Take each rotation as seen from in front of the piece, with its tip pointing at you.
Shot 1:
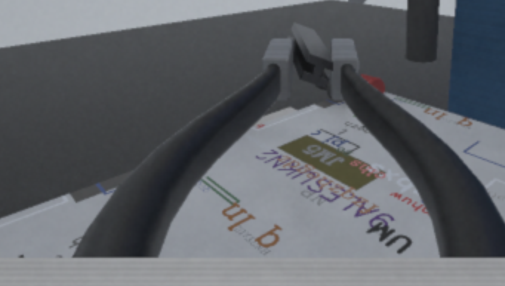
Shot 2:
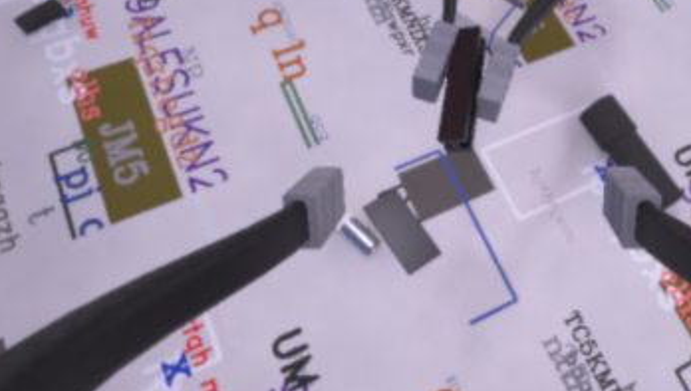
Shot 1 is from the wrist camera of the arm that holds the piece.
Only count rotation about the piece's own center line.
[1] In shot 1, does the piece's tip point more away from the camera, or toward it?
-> Away
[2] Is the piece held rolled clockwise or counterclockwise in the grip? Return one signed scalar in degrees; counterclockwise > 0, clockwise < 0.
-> +22.5
